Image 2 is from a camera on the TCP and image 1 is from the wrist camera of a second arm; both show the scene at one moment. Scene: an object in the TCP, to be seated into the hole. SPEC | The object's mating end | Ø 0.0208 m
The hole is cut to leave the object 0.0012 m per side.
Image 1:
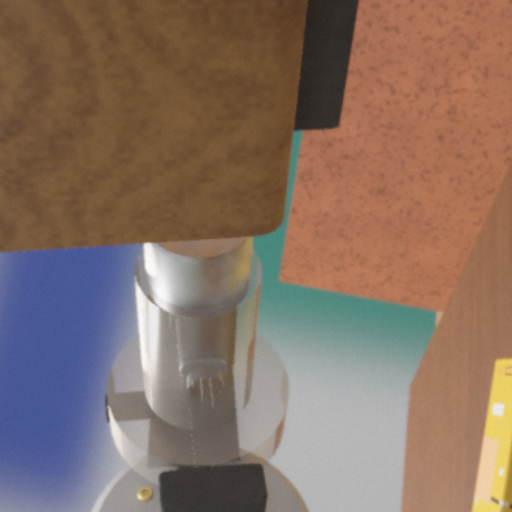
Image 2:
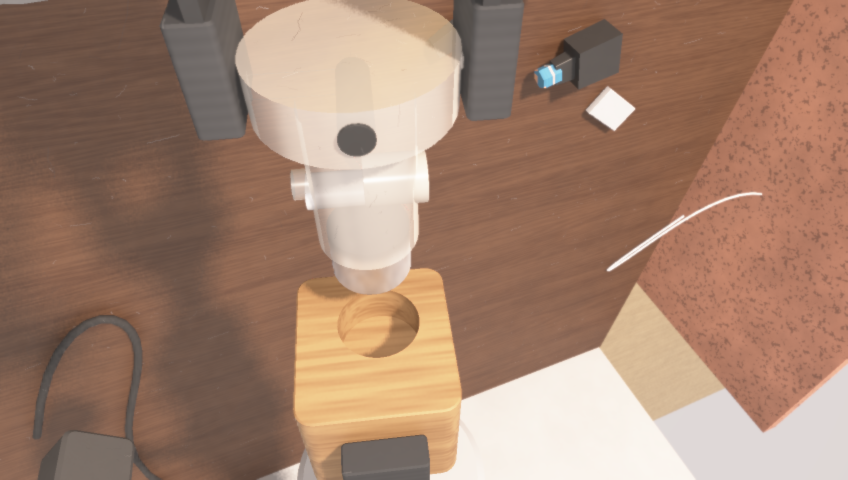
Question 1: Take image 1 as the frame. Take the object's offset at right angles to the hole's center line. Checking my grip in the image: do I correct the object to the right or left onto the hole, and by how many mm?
Left, 6.8 mm
